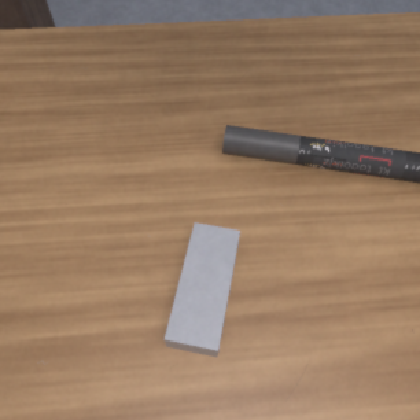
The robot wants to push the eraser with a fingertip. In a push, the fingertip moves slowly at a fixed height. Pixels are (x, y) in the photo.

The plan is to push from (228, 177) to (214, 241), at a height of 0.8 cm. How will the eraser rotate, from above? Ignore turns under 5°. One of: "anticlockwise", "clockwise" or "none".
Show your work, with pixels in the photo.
In the photo, it goes mostly down.
The center of mass is at (205, 286).
The push's line passes through the center of mass.
Pushing down, through the center of mass, slides it with almost no turn.
Answer: none
